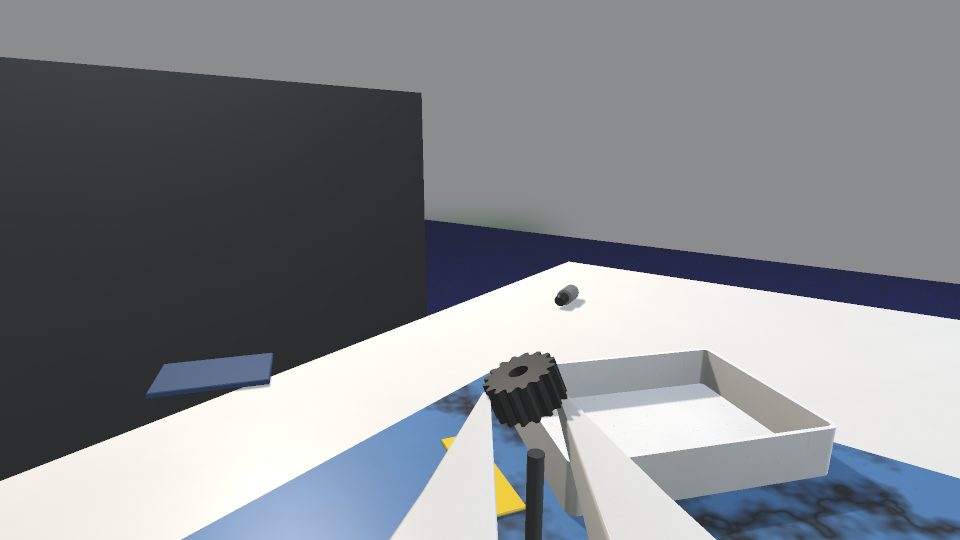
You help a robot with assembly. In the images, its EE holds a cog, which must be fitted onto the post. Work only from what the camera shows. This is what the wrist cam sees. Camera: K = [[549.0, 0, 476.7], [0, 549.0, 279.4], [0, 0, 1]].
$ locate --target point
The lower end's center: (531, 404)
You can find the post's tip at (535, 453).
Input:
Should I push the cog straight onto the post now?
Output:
Not yet. Swing the cog's upper end 21 deg right and 3 deg away from the camera, pivoting on its lower end. Shift the cog 1.8 mm right and 6.6 mm away from the camera. Then slide it straight on.
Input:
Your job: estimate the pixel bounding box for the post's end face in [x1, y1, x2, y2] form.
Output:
[527, 448, 544, 458]
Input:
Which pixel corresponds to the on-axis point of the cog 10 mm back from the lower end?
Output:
(520, 376)
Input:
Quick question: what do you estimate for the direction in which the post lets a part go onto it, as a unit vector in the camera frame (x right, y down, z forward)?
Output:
[0.00, 0.97, 0.26]
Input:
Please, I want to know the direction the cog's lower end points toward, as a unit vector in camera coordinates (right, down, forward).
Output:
[0.37, 0.90, 0.25]
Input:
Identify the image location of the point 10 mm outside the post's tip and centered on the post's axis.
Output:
(536, 426)
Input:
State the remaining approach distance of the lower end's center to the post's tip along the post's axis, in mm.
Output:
21.1 mm
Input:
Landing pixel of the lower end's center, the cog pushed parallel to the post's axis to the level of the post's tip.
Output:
(529, 464)
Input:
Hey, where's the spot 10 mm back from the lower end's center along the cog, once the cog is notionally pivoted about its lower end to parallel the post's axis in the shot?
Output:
(532, 374)
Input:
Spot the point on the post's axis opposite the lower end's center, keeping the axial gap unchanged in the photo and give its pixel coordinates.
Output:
(537, 394)
